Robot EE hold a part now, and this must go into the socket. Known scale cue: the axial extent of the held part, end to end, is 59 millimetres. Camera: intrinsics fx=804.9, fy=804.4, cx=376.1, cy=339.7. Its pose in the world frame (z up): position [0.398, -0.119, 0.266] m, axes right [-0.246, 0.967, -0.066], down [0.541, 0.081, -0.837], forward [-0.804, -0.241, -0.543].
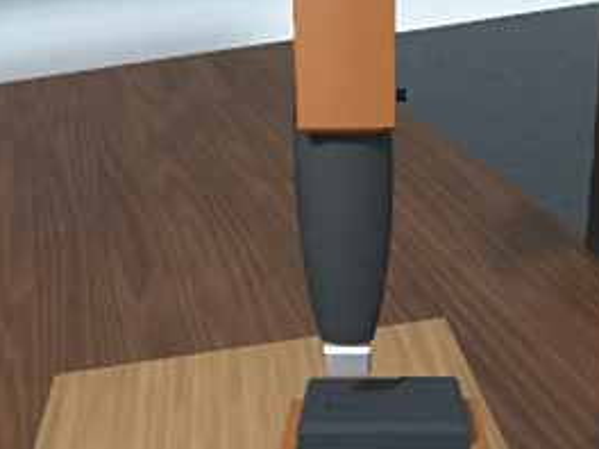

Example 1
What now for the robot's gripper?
It's lined up and straight, so slide it straight in.

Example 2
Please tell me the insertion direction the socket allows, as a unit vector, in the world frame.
[0.23, 0.00, -0.97]

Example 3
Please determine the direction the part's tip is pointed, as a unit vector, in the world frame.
[0.23, 0.00, -0.97]

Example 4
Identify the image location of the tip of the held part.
(348, 373)

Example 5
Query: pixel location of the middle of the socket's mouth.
(348, 406)

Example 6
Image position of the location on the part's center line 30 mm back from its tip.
(344, 187)

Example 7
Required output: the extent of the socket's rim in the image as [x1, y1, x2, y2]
[326, 403, 371, 409]

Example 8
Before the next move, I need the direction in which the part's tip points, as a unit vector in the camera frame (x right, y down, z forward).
[0.01, 0.94, 0.35]

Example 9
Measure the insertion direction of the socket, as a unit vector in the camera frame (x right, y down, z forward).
[0.01, 0.94, 0.35]

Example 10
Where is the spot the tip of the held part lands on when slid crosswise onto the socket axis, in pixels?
(348, 373)

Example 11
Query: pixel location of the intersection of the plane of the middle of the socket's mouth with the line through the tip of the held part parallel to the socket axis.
(348, 406)
